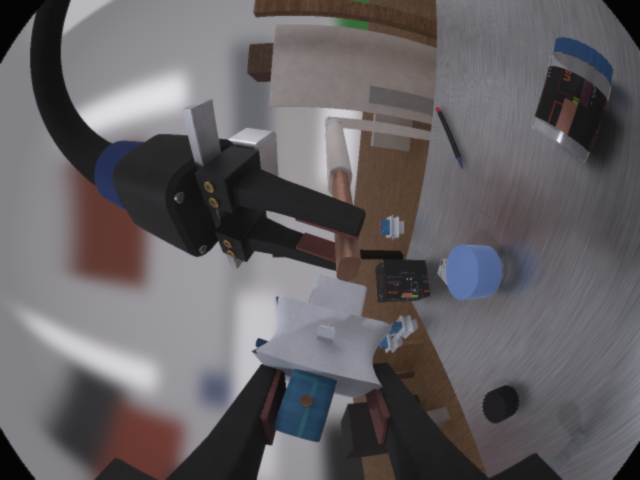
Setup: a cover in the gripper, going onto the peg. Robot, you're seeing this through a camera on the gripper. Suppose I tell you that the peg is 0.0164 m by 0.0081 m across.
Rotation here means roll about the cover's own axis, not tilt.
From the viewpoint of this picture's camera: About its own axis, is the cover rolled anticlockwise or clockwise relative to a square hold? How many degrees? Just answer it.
Clockwise, 3.2°
